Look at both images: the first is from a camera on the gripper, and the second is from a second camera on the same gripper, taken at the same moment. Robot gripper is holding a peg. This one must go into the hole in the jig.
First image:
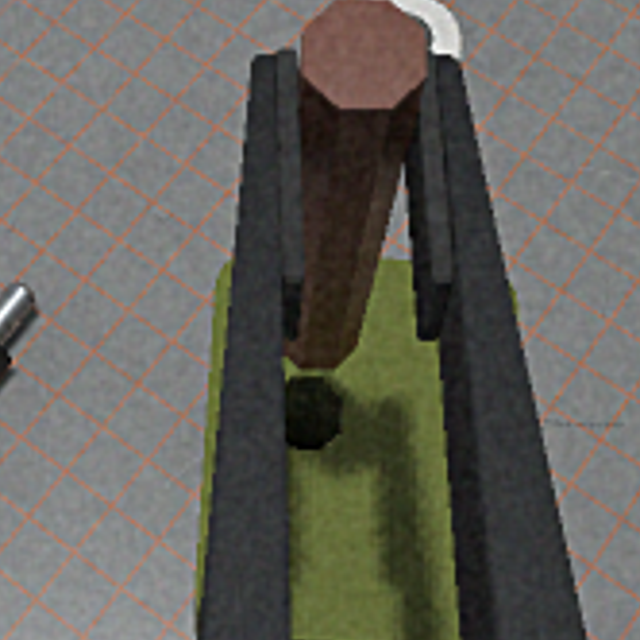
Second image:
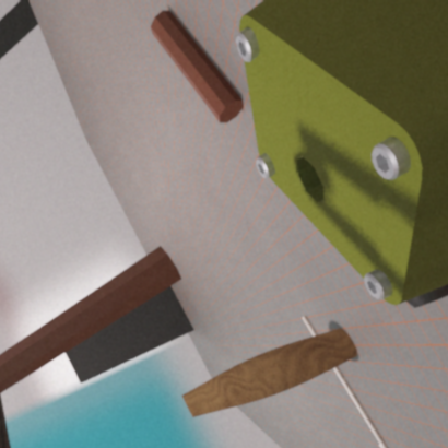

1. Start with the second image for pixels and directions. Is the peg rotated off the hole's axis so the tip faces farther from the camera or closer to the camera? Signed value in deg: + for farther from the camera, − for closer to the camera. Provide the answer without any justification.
4
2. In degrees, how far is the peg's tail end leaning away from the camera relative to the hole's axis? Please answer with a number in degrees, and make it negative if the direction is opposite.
-4
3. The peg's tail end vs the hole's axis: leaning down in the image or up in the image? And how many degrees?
Down, 5°
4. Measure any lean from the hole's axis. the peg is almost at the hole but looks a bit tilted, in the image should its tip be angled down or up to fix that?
its tip should be angled down.
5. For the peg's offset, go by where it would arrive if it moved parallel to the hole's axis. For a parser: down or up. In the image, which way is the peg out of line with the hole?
down
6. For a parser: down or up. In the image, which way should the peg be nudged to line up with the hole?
up
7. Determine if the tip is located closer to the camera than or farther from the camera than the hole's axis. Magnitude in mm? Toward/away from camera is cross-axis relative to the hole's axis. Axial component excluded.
Closer, 0.4 mm
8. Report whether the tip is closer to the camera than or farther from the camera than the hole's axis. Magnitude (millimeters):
Closer, 0.4 mm
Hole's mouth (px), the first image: (305, 412)
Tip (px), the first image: (316, 332)
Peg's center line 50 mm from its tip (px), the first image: (342, 176)
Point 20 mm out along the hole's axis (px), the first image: (314, 357)
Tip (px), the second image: (170, 262)
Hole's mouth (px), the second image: (309, 180)
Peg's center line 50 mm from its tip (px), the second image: (5, 370)
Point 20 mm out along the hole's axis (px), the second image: (211, 235)
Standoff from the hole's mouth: 30.2 mm
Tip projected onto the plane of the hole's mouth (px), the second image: (311, 184)
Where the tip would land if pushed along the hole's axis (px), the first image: (303, 419)
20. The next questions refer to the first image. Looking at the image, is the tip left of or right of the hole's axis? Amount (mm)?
Left, 0.2 mm
